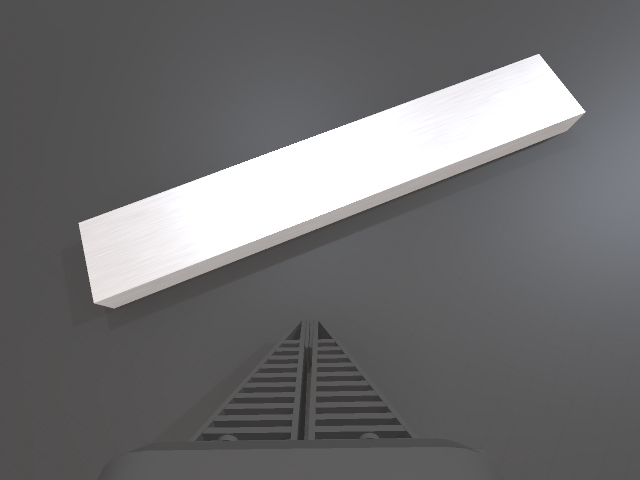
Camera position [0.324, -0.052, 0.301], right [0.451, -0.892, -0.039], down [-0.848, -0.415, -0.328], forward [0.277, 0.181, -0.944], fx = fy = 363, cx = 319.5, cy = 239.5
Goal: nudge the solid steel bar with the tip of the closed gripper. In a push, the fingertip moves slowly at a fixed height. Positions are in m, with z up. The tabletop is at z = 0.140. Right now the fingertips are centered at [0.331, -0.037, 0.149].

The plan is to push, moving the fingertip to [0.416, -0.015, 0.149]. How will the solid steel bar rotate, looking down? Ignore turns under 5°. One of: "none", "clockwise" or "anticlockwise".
none
